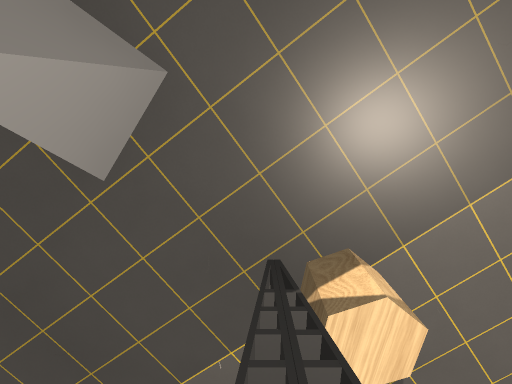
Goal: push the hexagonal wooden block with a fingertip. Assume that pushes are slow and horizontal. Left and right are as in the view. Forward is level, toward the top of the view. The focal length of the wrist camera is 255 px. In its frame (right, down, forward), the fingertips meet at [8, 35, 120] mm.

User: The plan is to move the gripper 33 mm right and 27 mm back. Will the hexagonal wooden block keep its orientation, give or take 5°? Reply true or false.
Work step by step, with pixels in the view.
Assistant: The push goes from [273, 266] to [338, 314].
In the view, it goes mostly right.
The center of mass is at [351, 311]. Projected to the push's height, it's at [345, 300].
The push's line passes below the center of mass.
Pushing right, below the center of mass, turns it counterclockwise.
Answer: false
